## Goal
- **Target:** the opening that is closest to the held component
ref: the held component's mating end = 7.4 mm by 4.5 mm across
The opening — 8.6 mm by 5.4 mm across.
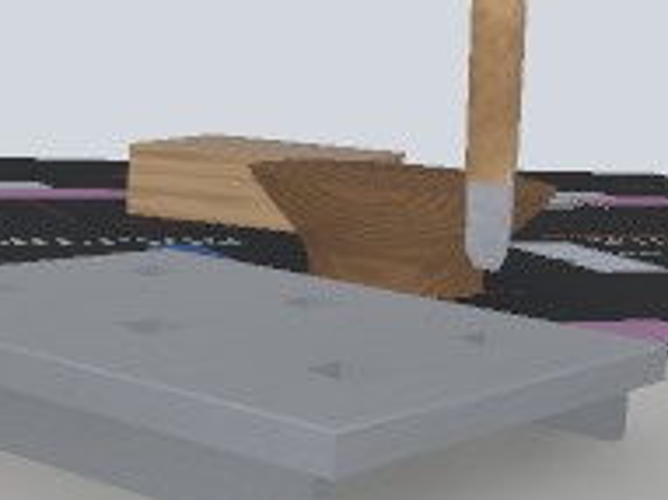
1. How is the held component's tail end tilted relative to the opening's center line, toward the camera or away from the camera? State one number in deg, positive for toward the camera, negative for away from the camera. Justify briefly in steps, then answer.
If it were straight, the held component would be seen about 82° from end-on
It's seen about 61° from end-on
Its tail end leans 82 - 61 = 21° toward the camera, so its tip points away from the camera
=> 21

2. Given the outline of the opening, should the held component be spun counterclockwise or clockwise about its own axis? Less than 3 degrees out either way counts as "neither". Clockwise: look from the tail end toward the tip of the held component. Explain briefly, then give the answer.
Across its tip, its midline runs from [476, 260] to [498, 262]
Matched to the opening, that would run from [478, 258] to [496, 265]
So it's rolled about 28° counterclockwise
=> Clockwise

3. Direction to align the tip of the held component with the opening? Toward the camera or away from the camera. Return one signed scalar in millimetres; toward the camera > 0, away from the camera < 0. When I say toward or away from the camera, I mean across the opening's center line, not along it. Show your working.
Tip at [487, 261], opening at [491, 338]
Gap along the axis ≈ 8.8 mm
Pushed straight in, it lands at [480, 341]
Its miss has a component of 3.5 px toward the camera
Scale that way ≈ 1.71 px/mm
Offset = 3.5 / 1.71 = 2.0 mm
=> -2.0

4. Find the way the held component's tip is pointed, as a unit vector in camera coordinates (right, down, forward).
[-0.01, 0.87, 0.50]

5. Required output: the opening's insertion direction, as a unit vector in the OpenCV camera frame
[-0.07, 0.98, 0.16]

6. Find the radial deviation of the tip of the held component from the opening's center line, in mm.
2.3 mm
